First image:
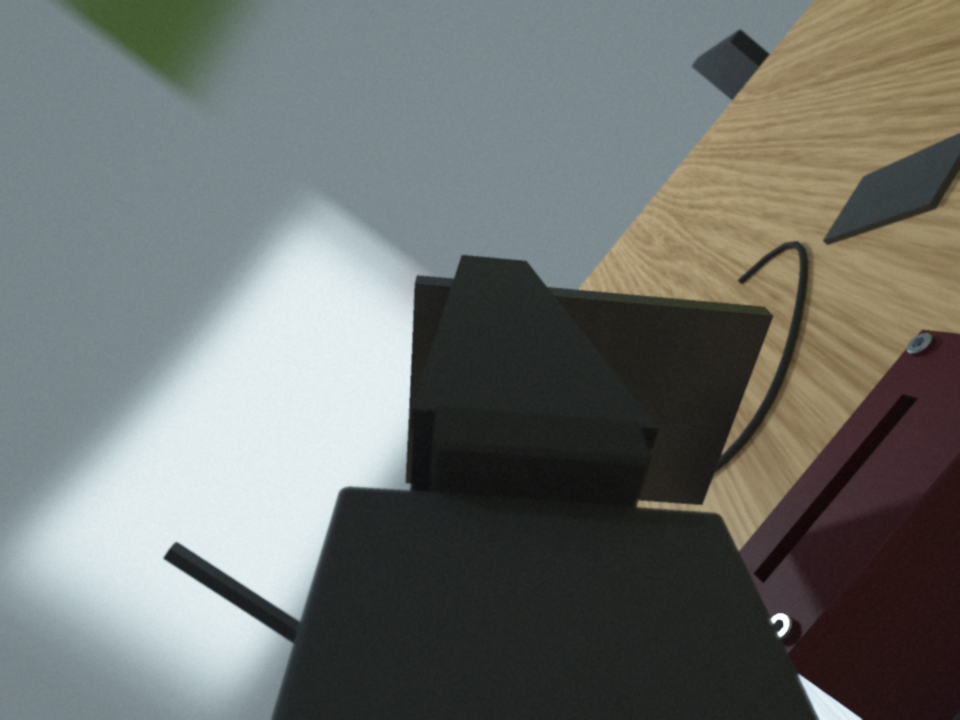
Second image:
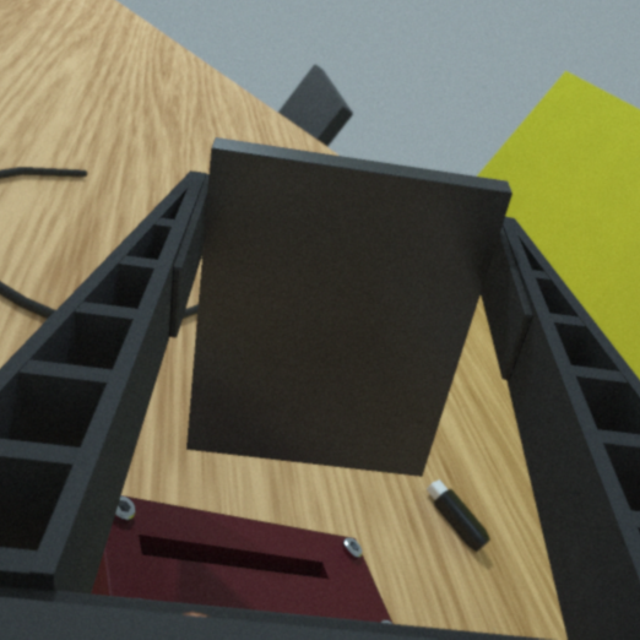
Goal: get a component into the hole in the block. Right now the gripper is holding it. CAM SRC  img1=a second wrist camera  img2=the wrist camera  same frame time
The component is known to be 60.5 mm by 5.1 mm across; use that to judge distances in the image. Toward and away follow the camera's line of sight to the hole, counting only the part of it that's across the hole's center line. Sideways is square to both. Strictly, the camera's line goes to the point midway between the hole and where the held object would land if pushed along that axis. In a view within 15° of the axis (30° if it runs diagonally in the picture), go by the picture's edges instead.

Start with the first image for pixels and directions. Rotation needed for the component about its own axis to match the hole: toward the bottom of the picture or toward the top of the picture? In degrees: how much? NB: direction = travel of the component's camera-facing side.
up, 22°

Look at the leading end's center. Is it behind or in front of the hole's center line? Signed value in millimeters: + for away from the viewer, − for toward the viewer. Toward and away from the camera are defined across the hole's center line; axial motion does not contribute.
6.5

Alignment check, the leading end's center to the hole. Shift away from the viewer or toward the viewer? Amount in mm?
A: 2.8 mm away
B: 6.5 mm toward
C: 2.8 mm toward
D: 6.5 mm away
B

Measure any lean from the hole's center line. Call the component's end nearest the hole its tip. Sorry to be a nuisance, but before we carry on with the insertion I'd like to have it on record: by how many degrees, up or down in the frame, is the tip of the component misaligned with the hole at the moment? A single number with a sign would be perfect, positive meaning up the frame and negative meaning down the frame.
+31°

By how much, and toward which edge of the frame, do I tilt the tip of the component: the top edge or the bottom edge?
31° toward the bottom edge
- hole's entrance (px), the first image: (833, 488)
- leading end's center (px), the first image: (731, 413)
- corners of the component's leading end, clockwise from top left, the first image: (765, 306), (774, 315), (702, 505), (697, 493)
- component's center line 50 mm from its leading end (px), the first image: (545, 398)
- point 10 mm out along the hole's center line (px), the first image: (804, 466)
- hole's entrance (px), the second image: (241, 558)
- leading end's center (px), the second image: (306, 456)
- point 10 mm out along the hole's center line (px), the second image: (264, 532)
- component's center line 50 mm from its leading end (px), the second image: (336, 303)
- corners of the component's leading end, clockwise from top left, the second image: (189, 434), (420, 461), (422, 477), (186, 450)
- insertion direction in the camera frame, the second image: [-0.61, 0.76, 0.20]
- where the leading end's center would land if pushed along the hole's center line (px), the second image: (235, 536)
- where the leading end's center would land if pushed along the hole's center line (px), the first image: (818, 480)
